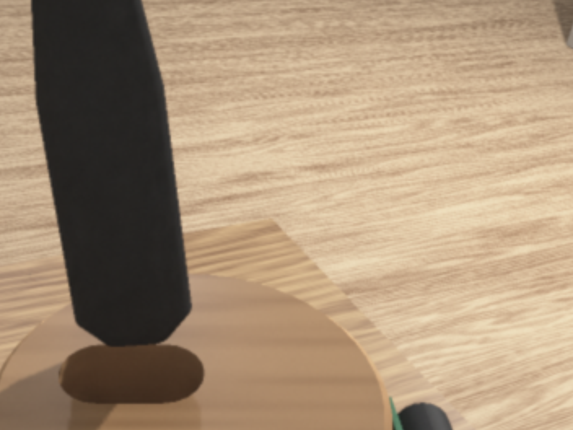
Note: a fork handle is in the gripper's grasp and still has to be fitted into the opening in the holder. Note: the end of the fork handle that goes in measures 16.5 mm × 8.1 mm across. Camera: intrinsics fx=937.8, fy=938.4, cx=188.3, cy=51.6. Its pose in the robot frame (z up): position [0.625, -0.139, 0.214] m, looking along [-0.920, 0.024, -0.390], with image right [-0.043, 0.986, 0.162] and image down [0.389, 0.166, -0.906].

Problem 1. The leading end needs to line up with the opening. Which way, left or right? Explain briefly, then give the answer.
Leading end at (136, 334), opening at (131, 372)
Gap along the axis ≈ 1.9 mm
Pushed straight in, it lands at (137, 345)
Its miss has a component of 6.3 px right
Scale that way ≈ 7.2 px/mm
Offset = 6.3 / 7.2 = 0.9 mm
=> Left

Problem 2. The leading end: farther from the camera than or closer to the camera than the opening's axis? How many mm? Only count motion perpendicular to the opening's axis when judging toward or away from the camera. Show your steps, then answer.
Leading end at (136, 334), opening at (131, 372)
Gap along the axis ≈ 1.9 mm
Pushed straight in, it lands at (137, 345)
Its miss has a component of 26.7 px farther from the camera
Scale that way ≈ 4.95 px/mm
Offset = 26.7 / 4.95 = 5.4 mm
=> 5.4 mm farther

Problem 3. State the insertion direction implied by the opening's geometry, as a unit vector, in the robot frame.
[0.00, 0.16, -0.99]

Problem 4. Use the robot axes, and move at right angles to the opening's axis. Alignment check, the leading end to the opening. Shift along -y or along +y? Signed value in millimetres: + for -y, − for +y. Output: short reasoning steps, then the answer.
Move right ≈ -0.9 mm, along [-0.12, 0.98, 0.16]
Move farther from the camera ≈ -5.4 mm, along [-0.99, -0.11, -0.02]
y: -0.9 × 0.98 + -5.4 × -0.11 = -0.3 mm
=> 0.3

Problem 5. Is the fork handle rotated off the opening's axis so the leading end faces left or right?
Right

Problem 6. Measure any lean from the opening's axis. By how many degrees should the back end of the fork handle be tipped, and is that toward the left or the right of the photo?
6°, toward the right.

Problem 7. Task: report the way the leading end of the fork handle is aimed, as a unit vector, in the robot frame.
[0.04, 0.27, -0.96]

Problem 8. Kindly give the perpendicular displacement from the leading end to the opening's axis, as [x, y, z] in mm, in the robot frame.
[5.5, -0.2, 0.0]

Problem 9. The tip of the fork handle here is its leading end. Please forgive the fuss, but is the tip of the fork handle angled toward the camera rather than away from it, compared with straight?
Yes

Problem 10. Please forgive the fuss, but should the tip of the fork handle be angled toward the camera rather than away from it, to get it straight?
No

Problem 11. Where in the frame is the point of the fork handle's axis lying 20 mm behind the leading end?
(117, 211)

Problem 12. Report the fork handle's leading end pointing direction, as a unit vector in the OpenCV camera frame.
[0.11, 0.93, 0.35]

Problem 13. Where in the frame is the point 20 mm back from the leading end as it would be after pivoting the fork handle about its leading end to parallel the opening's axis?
(133, 213)
